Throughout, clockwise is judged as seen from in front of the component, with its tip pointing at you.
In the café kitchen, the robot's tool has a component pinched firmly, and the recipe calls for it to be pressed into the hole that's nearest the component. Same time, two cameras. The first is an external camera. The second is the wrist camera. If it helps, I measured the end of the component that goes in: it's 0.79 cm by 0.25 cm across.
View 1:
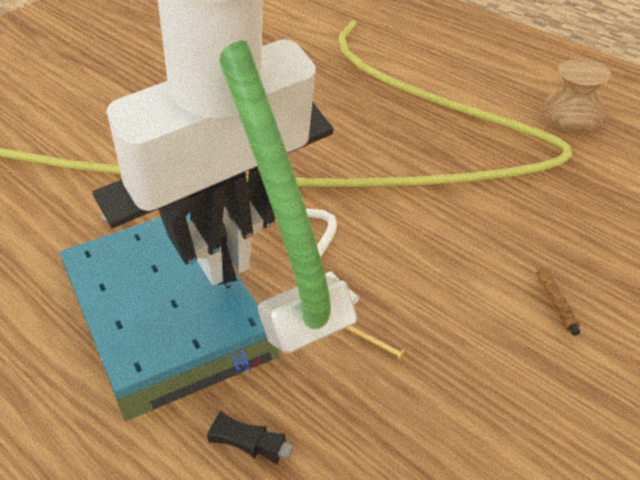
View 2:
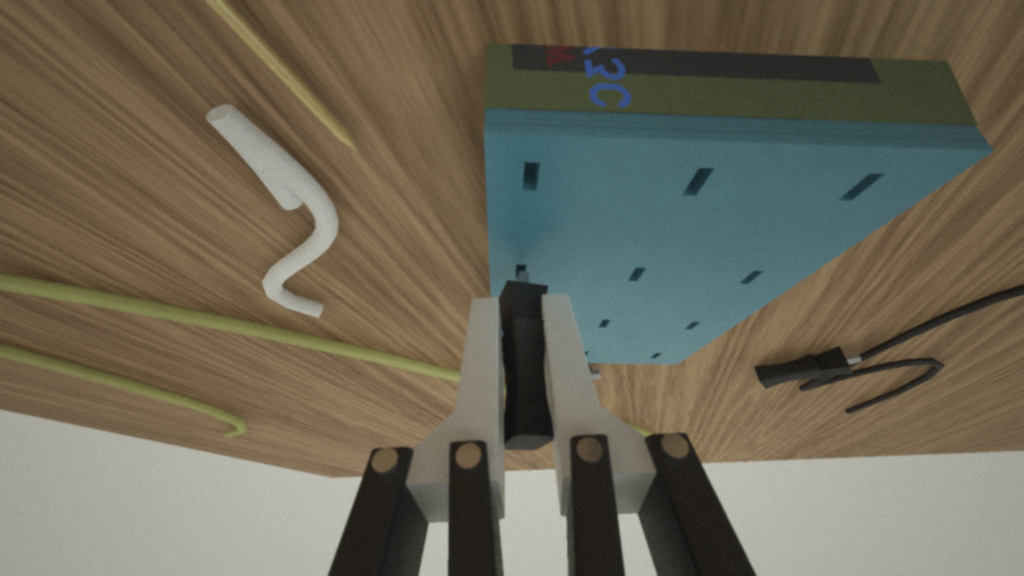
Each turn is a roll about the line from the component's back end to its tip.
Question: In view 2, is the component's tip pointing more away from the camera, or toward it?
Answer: Away
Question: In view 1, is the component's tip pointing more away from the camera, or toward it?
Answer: Away
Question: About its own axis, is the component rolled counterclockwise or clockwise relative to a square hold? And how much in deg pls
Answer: 18° counterclockwise
